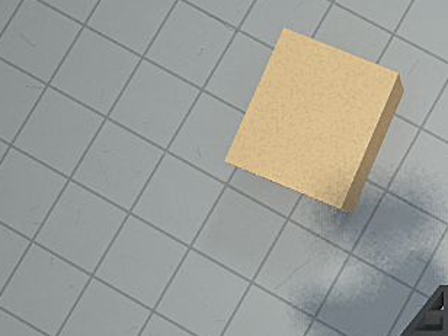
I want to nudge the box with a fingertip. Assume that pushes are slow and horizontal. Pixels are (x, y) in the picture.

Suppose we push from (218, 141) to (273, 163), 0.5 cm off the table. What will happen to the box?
It slides, and turns counterclockwise by about 25° (seen from above).
